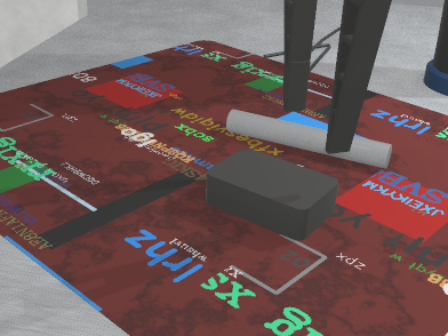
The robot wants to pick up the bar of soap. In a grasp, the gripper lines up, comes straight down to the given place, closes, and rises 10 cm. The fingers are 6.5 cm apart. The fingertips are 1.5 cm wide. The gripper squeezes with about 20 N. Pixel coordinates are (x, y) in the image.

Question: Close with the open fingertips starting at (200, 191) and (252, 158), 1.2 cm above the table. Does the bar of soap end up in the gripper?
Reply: Yes.
